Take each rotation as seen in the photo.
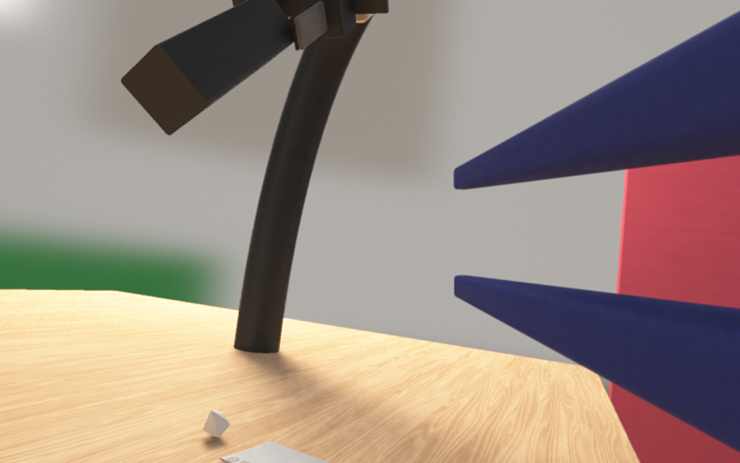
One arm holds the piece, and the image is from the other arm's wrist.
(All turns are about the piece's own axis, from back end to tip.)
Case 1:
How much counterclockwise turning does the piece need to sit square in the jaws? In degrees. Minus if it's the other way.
-31
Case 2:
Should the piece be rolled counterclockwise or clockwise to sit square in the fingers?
Clockwise
